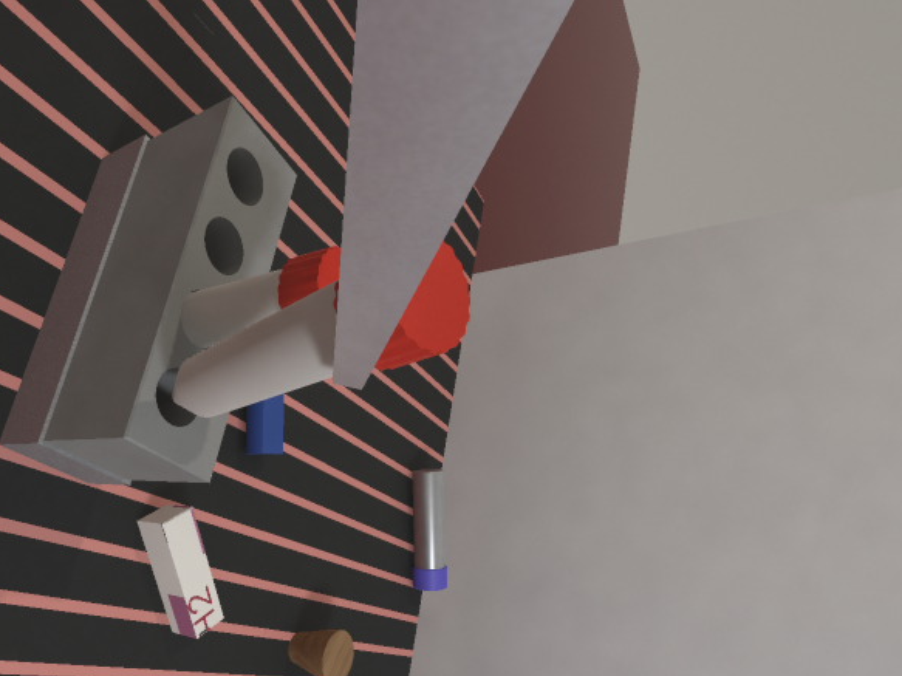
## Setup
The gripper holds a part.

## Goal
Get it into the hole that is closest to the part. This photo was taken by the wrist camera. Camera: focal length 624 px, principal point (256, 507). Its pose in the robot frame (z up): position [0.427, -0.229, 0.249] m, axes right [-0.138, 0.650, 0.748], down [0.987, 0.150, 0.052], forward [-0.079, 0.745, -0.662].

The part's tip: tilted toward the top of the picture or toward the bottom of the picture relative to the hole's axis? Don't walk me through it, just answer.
down
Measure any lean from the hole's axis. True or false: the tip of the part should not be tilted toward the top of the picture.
False
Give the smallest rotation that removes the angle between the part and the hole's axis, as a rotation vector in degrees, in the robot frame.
[-15, 3, 0]
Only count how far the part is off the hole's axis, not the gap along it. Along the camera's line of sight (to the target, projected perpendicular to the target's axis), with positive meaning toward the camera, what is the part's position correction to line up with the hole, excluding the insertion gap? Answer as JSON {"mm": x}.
{"mm": -4.5}
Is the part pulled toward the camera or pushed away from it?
pulled
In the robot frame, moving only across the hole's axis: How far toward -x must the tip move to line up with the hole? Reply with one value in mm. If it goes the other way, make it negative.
1.5
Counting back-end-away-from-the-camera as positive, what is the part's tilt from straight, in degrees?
-13 degrees
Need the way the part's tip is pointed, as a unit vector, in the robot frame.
[0.06, 0.26, -0.96]
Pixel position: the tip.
(178, 397)
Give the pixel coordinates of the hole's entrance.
(178, 397)
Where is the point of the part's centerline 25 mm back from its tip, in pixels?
(216, 381)
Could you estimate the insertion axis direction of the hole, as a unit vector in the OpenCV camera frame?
[-0.75, -0.05, 0.66]
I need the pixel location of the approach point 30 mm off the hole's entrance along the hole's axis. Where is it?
(241, 391)
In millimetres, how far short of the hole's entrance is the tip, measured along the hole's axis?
5.2 mm
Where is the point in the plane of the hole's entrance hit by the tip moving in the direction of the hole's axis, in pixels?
(168, 398)
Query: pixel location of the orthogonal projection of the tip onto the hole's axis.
(188, 396)
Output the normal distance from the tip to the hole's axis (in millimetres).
4.5
